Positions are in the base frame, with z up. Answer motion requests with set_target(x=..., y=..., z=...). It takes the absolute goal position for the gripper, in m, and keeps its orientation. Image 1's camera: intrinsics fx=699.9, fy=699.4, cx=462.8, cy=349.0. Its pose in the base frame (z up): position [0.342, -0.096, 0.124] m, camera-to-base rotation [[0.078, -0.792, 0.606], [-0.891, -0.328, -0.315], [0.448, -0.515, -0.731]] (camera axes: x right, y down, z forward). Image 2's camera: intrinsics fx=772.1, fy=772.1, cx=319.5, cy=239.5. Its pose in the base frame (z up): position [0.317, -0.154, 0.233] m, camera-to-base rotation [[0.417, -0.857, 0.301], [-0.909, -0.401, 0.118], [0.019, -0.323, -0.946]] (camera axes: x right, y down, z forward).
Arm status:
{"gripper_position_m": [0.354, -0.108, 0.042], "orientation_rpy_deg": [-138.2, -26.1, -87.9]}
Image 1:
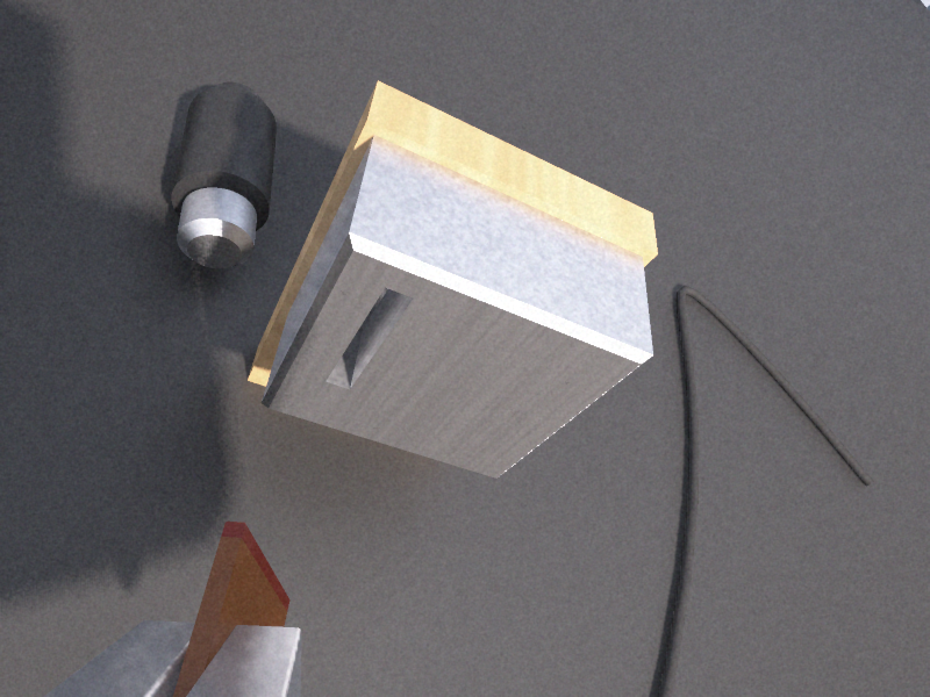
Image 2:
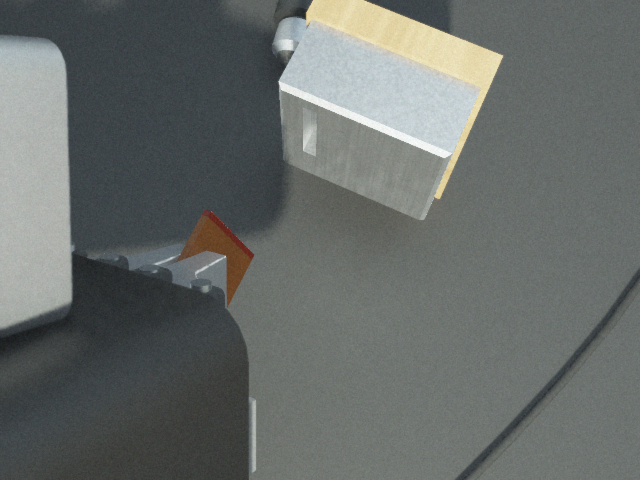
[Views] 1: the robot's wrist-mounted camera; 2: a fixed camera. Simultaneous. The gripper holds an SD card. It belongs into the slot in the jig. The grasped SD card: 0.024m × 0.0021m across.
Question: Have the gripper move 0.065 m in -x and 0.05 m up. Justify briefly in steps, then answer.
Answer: Now at [0.354, -0.108, 0.042]
Move by [-0.065, 0.000, 0.050]
x: 0.354 - 0.065 = 0.289
y: -0.108 + 0.000 = -0.108
z: 0.042 + 0.050 = 0.092
Answer: set_target(x=0.289, y=-0.108, z=0.092)

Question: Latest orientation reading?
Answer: [-138.2, -26.1, -87.9]
